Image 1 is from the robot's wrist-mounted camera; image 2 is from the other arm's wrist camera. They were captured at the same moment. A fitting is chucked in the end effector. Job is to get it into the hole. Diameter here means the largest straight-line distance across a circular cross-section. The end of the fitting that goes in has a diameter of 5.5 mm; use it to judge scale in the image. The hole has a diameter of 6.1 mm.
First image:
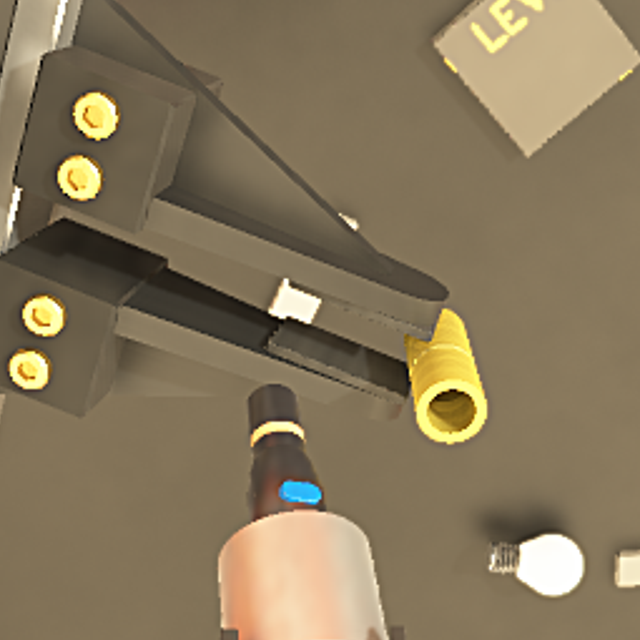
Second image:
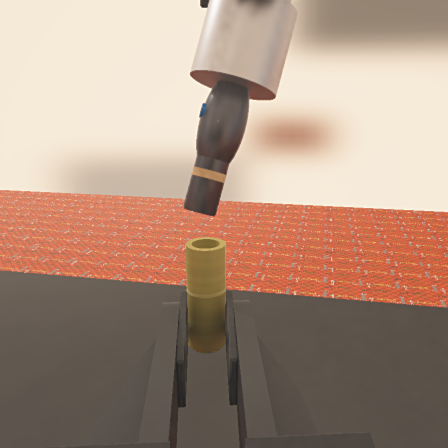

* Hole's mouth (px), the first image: [451, 411]
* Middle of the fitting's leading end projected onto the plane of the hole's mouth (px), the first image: [275, 349]
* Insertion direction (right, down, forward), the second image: [0.00, 0.98, 0.21]
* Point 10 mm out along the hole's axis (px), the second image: [205, 198]
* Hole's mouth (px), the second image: [205, 243]
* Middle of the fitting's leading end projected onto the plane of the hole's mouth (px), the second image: [200, 290]
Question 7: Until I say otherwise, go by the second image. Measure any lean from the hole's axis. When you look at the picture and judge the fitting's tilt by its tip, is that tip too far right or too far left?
The tip is too far left.
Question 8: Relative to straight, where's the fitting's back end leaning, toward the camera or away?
It's leaning away from the camera.
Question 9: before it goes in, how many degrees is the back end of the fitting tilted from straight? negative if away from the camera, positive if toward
-13°
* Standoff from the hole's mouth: 14 mm
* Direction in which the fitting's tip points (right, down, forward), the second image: [-0.26, 0.97, -0.04]
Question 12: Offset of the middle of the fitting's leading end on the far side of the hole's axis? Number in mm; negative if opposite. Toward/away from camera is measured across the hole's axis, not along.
-23
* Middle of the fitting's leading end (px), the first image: [271, 401]
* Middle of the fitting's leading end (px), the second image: [199, 212]
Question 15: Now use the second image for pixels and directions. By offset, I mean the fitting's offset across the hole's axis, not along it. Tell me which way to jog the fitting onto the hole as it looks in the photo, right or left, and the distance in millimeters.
Right, 1 millimeter
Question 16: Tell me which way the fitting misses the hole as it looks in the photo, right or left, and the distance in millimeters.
Left, 1 millimeter
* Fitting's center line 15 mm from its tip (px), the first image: [287, 508]
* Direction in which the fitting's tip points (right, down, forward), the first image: [-0.16, -0.70, 0.69]
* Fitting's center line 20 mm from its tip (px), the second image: [230, 94]
